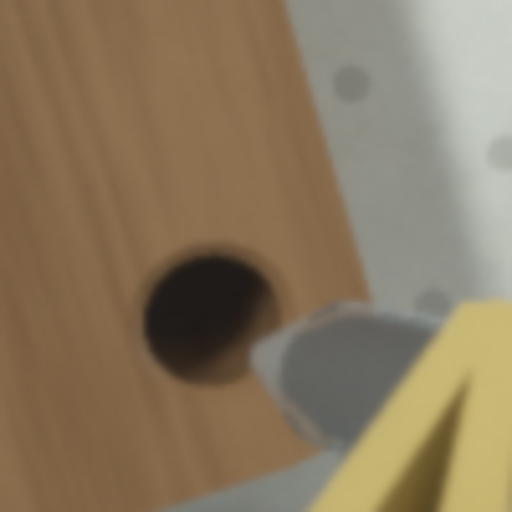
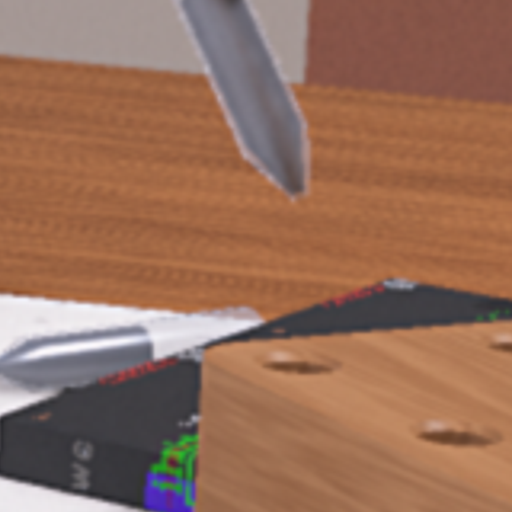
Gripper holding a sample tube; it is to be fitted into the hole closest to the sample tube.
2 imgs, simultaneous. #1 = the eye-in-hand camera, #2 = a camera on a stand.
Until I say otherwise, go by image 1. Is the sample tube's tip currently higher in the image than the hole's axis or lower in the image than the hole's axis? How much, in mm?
higher, 1 mm
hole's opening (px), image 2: [297, 362]
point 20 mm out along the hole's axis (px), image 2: [306, 205]
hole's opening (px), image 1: [213, 323]
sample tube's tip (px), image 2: [300, 196]
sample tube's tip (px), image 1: [265, 356]
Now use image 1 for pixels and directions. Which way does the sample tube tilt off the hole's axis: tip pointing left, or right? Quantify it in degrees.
left, 27.6°
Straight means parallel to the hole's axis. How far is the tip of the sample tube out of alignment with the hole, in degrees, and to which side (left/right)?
27.6 degrees, left
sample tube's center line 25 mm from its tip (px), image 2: [219, 17]
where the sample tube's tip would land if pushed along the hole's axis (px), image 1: [232, 305]
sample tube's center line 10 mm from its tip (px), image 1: [363, 379]
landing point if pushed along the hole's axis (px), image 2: [290, 365]
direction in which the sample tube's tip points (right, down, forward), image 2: [0.41, 0.90, 0.17]
